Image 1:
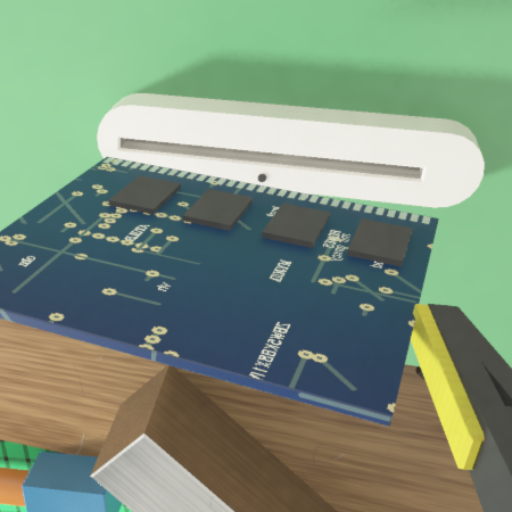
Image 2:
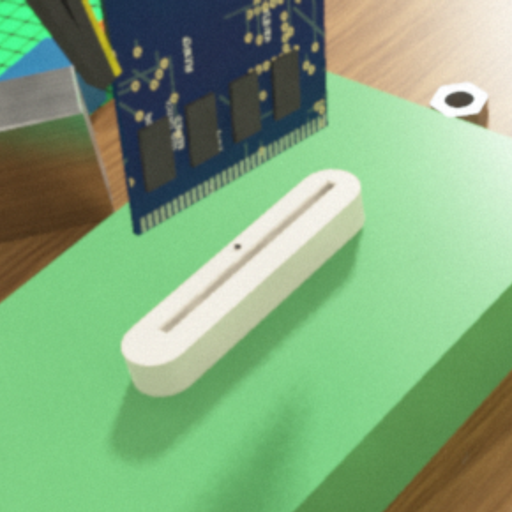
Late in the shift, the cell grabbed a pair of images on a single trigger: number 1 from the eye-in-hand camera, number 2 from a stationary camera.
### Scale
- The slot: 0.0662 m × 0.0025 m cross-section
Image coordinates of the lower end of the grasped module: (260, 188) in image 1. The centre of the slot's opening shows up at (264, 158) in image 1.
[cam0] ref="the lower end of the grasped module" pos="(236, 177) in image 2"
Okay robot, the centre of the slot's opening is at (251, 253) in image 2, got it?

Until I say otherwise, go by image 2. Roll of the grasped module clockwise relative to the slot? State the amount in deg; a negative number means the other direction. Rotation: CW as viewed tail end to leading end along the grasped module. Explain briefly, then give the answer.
Across its leading end, its midline runs from (139, 233) to (322, 127)
Matched to the slot, that would run from (142, 234) to (320, 126)
So it's rolled about 1° clockwise
Answer: 1
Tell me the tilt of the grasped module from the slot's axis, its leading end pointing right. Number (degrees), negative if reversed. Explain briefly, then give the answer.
Leading end at (236, 177)
30 mm back along its center line: (226, 58)
If it were straight, that would be at (210, 66)
The difference has a component of 17.4 px right
At about 4.54 px/mm, that's 17.4 / 4.54 = 3.8 mm
Its tail end leans asin(3.8 / 30) = 7° that way, so its leading end points left
Answer: -7
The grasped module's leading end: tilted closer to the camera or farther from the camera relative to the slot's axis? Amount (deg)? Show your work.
Leading end at (236, 177)
30 mm back along its center line: (226, 58)
If it were straight, that would be at (210, 66)
The difference has a component of 6.3 px farther from the camera
At about 2.5 px/mm, that's 6.3 / 2.5 = 2.5 mm
Its tail end leans asin(2.5 / 30) = 5° that way, so its leading end points closer to the camera
Answer: 5° closer
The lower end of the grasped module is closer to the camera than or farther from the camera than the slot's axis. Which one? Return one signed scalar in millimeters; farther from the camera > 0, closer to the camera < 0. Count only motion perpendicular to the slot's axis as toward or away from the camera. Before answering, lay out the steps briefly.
Image 2: leading end at (236, 177), slot at (251, 253)
Image 1: leading end at (260, 188), slot at (264, 158)
Let g be the gap along the axis, d the offset away from image 2's camera, and s the offset to the right in image 2
s ≈ 0.6 mm
In image 2 it looks 17.9 mm out along the axis: 0.78 g + 0.63 d = 17.9
In image 1 it looks 5.8 mm out along the axis: 0.33 g + 0.8 d - 0.5 s = 5.8
Solving: g = 25.2 mm, d = -2.8 mm
Answer: -2.8
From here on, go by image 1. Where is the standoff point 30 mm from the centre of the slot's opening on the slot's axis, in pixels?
(249, 208)
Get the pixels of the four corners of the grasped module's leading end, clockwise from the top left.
(112, 157), (432, 216), (430, 224), (112, 164)
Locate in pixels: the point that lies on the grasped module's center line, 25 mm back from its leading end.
(223, 234)
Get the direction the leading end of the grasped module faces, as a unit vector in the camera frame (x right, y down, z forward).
[0.43, -0.42, 0.80]
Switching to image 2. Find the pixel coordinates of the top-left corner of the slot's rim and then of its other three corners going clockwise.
(159, 327), (327, 181), (334, 184), (167, 331)
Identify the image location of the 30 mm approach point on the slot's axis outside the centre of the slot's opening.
(228, 154)
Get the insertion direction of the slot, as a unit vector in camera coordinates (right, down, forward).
[0.05, 0.63, 0.77]
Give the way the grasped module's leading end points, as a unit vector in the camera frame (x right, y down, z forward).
[-0.05, 0.72, 0.70]
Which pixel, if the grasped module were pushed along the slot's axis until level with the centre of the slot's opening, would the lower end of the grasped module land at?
(255, 259)
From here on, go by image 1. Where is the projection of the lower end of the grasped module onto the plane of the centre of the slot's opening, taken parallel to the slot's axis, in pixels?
(272, 148)
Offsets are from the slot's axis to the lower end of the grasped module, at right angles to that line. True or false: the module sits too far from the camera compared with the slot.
False
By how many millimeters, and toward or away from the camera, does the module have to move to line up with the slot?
2.7 mm away from the camera.
